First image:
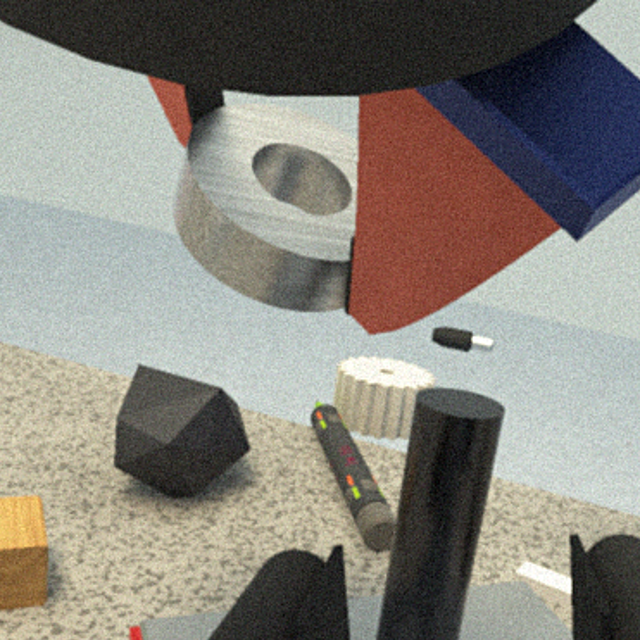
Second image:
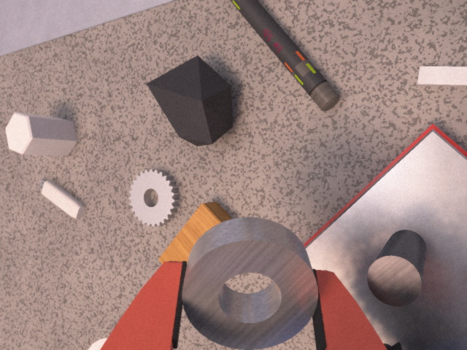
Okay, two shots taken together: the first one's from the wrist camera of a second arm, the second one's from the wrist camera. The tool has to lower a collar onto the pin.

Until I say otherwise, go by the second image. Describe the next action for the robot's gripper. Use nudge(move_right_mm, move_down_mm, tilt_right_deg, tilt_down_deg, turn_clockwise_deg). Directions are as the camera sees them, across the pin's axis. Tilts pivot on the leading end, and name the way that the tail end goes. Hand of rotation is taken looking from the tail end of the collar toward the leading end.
nudge(40.0, 3.2, -26, -21, 0)
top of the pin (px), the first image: (460,402)
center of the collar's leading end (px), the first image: (282,233)
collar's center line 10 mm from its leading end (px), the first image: (298,191)
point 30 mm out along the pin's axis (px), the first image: (492,228)
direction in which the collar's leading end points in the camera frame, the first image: [-0.44, 0.56, 0.70]
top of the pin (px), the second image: (393,281)
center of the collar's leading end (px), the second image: (248,270)
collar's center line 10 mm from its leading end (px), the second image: (249,291)
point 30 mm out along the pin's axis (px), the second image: (381,313)
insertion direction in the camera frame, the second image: [0.47, -0.02, 0.88]
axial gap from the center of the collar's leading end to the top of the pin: 21.1 mm
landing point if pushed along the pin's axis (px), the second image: (273,256)
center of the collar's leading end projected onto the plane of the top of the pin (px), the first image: (271,344)
